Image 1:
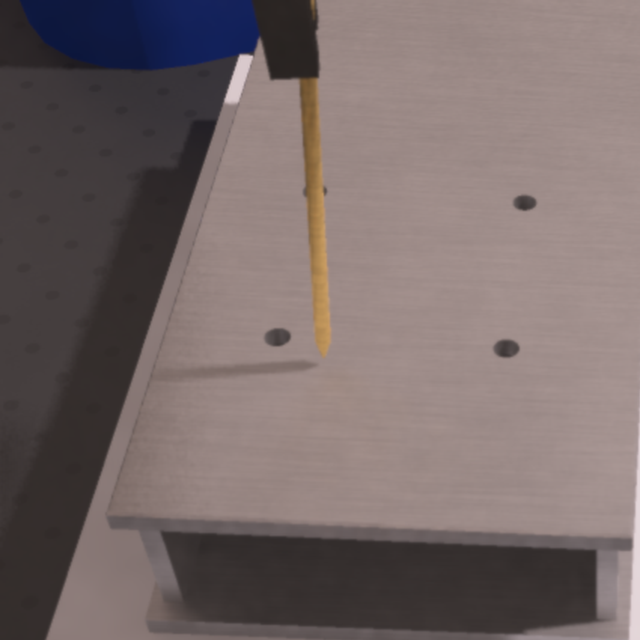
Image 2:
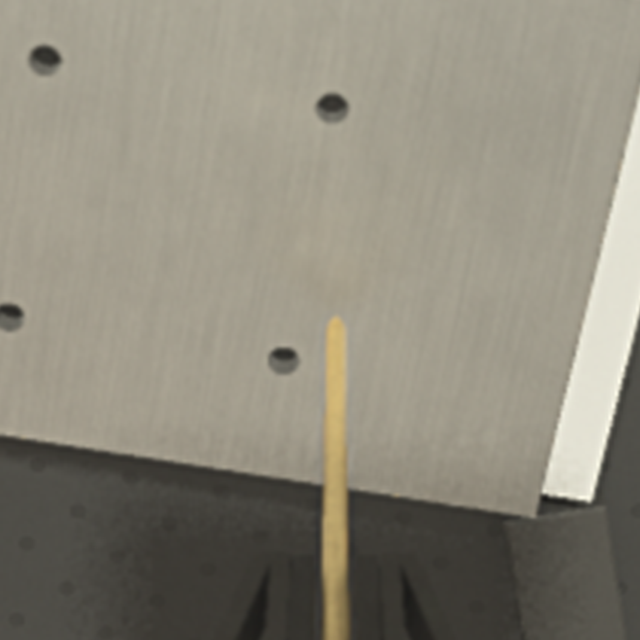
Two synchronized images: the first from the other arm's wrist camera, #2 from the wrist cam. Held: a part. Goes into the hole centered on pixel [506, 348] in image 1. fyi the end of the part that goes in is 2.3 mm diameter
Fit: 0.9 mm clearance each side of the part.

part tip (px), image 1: (323, 357)
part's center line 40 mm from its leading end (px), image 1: (311, 133)
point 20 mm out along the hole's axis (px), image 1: (500, 246)
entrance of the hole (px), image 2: (332, 108)
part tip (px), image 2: (336, 317)
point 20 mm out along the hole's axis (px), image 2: (331, 180)
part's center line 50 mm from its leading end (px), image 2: (335, 545)
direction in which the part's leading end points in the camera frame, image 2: [0.00, -0.19, 0.98]
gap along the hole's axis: 1.4 mm
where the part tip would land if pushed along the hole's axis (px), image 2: (336, 311)
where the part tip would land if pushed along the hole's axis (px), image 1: (325, 364)

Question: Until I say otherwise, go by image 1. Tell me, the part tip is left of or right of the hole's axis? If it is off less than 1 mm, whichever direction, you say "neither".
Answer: left

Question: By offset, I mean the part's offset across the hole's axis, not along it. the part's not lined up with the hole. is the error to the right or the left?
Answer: to the left

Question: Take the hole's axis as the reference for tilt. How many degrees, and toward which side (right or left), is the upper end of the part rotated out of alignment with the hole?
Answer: 5° to the right

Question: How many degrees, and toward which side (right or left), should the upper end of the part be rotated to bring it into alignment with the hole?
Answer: 5° to the left
